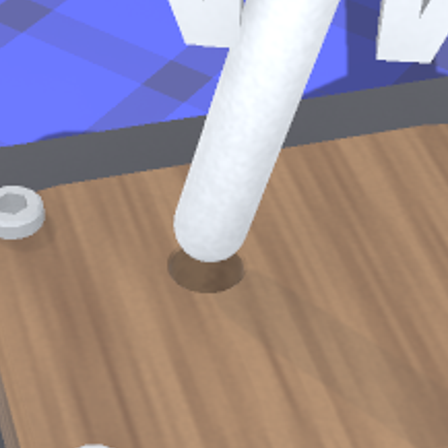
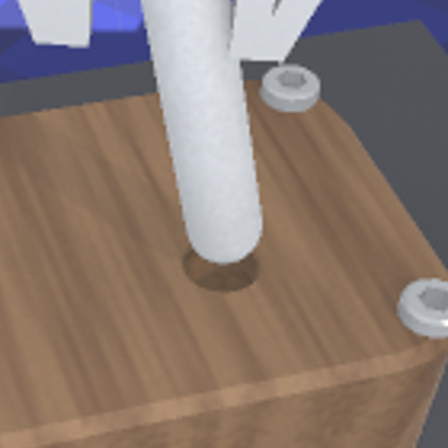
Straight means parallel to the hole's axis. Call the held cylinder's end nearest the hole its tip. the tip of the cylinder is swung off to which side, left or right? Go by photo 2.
right
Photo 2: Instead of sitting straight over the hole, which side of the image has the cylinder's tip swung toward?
Right
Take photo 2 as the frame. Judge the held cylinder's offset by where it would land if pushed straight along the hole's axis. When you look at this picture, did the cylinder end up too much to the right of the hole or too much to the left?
right
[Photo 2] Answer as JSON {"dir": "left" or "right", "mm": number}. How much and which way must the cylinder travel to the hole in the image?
{"dir": "left", "mm": 1}
